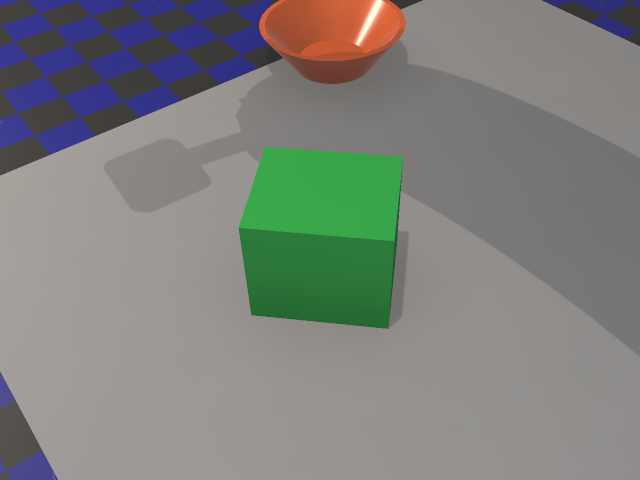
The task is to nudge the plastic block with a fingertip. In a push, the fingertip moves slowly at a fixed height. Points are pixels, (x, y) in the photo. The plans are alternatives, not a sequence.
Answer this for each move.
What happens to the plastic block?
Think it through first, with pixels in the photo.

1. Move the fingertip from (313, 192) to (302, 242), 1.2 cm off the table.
Center of mass: (326, 237)
Looking along the push, its line passes 1.3 cm right of the center of mass.
Pushing on the right turns it counterclockwise.
Answer: It slides, and turns counterclockwise by about 20° (seen from above).

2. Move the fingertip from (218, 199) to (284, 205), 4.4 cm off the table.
Center of mass: (326, 237)
Looking along the push, its line passes 0.1 cm left of the center of mass.
That leaves almost no lever to turn it.
Answer: It slides along with almost no turn.
